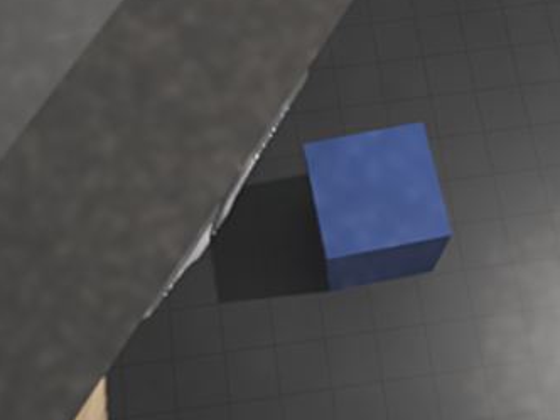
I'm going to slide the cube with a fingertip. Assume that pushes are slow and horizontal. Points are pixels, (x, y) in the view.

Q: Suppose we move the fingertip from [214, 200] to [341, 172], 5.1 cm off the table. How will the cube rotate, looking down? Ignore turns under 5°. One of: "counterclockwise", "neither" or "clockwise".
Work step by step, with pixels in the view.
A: In the view, it goes mostly right.
The center of mass is at [373, 213]. Projected to the push's height, it's at [375, 196].
The push's line passes above the center of mass.
Pushing right, above the center of mass, turns it clockwise.
Answer: clockwise
